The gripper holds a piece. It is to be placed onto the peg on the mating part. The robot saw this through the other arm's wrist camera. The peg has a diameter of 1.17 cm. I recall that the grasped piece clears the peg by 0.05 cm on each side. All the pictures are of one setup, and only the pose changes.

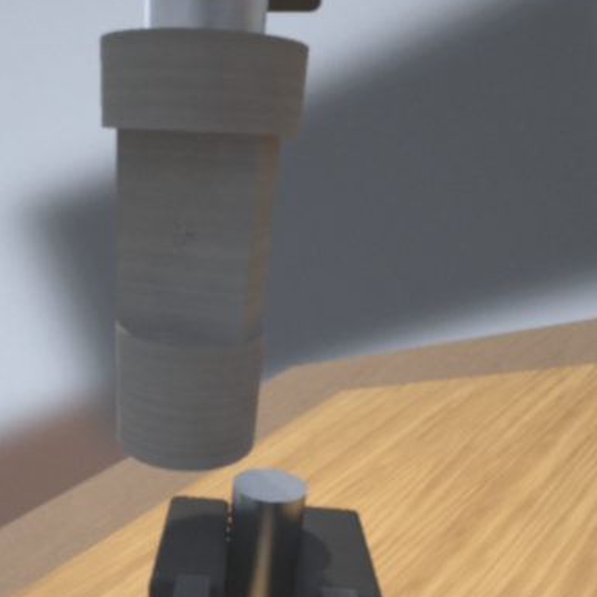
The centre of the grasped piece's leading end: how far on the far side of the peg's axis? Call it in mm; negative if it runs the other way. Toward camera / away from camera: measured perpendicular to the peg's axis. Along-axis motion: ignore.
3

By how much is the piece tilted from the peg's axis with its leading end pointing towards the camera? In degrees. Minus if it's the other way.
-4

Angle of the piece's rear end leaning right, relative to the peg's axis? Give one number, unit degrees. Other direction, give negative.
0

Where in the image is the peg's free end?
(270, 484)

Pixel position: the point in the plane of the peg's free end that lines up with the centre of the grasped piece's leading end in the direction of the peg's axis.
(184, 469)

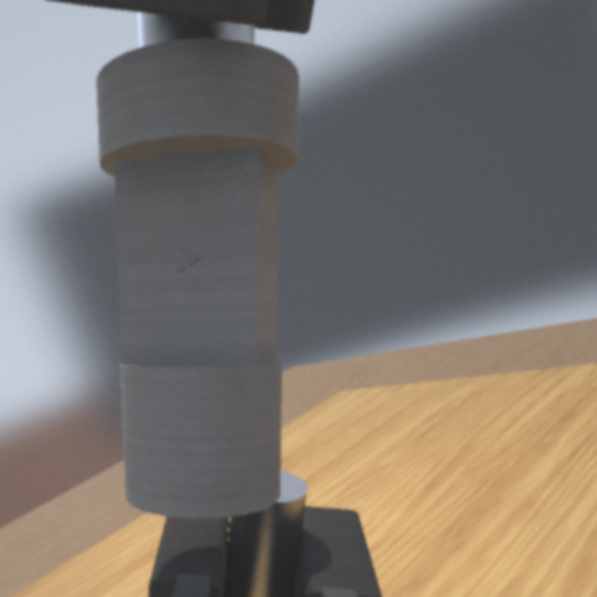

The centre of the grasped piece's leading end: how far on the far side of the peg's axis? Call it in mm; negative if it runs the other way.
-11

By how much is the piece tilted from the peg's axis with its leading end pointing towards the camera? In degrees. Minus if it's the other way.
12

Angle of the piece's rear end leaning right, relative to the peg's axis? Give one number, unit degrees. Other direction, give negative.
-5

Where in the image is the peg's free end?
(270, 484)

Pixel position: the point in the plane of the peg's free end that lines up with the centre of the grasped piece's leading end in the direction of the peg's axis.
(201, 510)

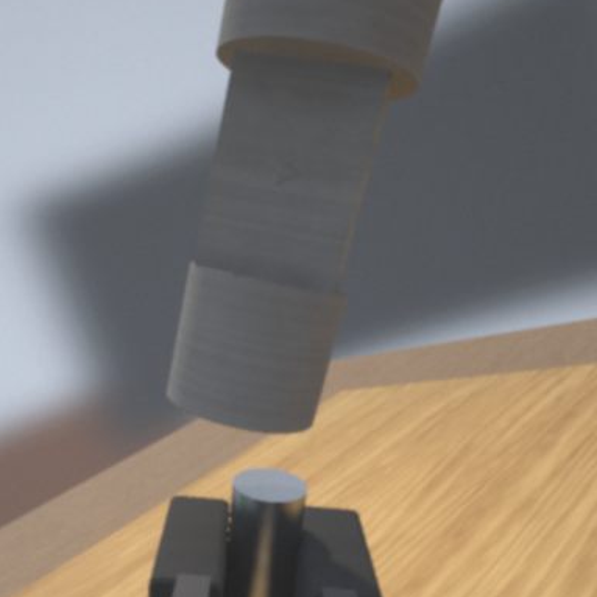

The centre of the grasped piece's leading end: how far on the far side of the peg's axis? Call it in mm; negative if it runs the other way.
-2

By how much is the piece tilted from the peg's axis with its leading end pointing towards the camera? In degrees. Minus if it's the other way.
5

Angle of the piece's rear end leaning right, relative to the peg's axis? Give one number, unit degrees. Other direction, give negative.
8

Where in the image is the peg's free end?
(270, 484)

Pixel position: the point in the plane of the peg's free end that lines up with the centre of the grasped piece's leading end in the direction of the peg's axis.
(232, 486)

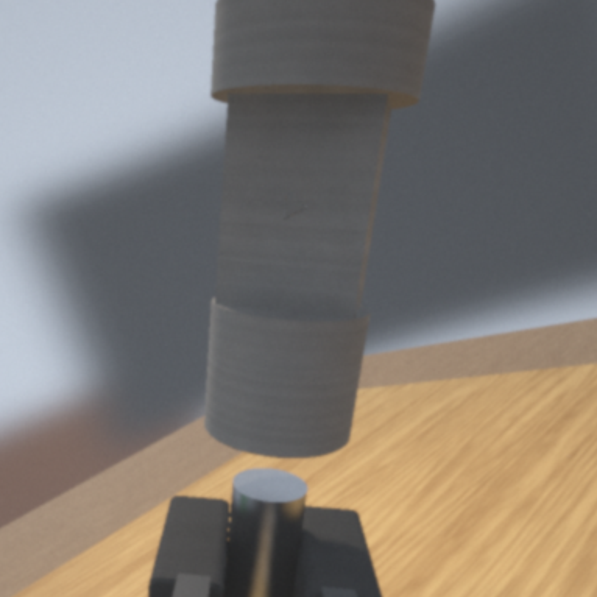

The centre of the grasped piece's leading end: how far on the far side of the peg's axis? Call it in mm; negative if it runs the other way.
0

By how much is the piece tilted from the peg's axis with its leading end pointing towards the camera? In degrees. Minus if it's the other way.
0

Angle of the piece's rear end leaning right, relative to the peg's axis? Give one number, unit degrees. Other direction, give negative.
0

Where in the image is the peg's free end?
(270, 484)

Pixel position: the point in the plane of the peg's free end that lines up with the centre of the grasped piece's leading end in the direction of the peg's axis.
(270, 484)

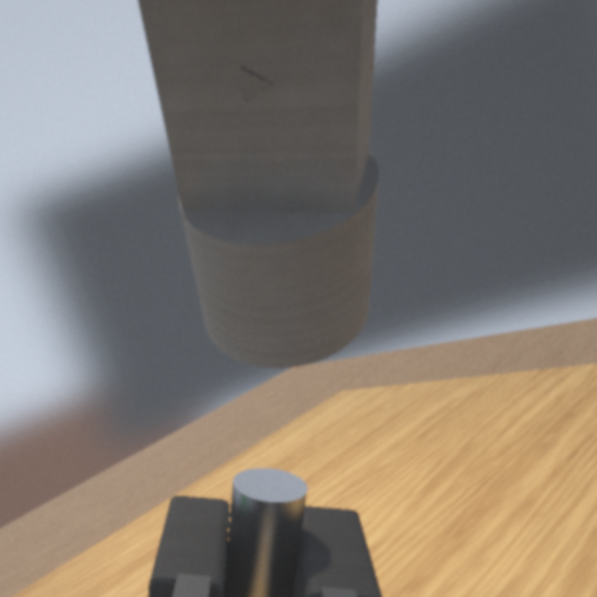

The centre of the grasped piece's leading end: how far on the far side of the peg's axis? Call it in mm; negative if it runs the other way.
-3

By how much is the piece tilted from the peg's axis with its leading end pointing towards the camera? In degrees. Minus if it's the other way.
-33

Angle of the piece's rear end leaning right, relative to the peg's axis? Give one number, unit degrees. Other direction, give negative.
-8

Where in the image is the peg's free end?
(270, 484)

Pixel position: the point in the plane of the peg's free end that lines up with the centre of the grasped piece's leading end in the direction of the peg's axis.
(265, 493)
